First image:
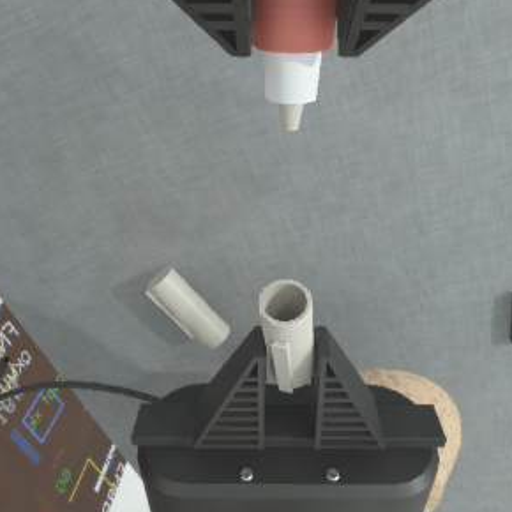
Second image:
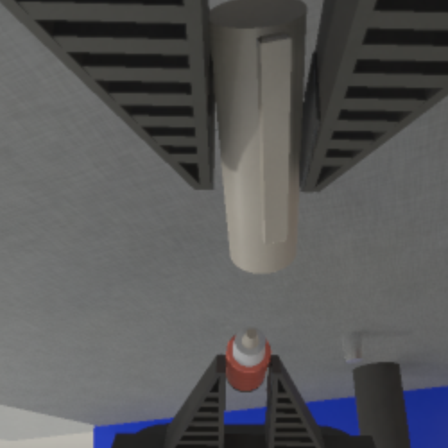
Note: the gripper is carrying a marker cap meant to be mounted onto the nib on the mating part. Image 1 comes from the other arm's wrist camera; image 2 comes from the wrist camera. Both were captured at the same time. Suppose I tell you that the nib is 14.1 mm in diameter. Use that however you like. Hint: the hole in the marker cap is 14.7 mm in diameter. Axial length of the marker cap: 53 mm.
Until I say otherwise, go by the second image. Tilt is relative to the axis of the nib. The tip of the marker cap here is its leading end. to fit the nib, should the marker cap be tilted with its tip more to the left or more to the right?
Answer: left
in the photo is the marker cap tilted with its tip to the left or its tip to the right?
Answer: right
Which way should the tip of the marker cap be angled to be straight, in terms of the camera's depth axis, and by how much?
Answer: Away from the camera, 19°
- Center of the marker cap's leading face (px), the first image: (284,301)
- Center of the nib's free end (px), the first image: (289,128)
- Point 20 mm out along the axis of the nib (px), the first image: (287,197)
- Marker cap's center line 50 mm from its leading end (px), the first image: (291,364)
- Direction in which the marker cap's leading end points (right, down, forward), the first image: [-0.09, -0.61, -0.78]
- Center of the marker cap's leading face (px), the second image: (263,252)
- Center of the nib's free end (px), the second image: (251,333)
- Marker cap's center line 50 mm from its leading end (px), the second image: (257,32)
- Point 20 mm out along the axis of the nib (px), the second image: (254,311)
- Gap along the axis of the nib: 58.0 mm
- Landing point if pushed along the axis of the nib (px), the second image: (251,333)
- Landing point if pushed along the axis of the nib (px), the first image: (290,128)
